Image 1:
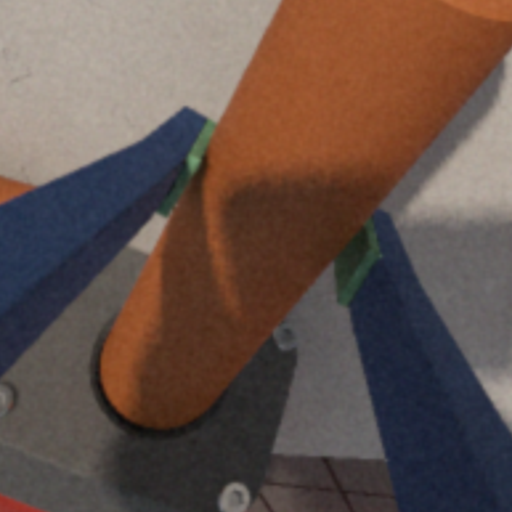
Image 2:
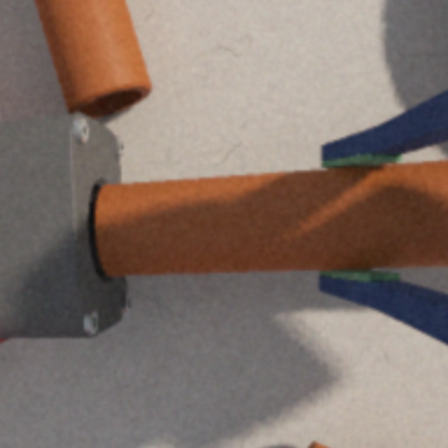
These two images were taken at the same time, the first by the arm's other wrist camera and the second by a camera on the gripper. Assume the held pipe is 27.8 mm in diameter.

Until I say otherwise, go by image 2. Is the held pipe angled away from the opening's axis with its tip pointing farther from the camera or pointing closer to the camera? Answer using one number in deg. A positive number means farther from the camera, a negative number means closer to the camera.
0
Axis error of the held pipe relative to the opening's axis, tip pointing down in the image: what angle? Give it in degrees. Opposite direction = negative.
0
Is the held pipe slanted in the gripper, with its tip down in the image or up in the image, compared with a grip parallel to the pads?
Down
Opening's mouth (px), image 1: [164, 362]
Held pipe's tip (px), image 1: [166, 360]
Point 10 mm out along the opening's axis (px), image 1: [176, 344]
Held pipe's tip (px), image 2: [110, 230]
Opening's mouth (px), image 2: [104, 230]
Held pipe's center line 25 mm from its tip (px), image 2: [192, 226]
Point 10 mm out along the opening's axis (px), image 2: [136, 229]
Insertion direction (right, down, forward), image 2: [-0.96, 0.03, 0.28]
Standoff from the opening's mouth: 2 mm
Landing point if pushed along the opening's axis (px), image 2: [104, 230]
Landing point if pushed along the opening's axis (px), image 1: [164, 363]
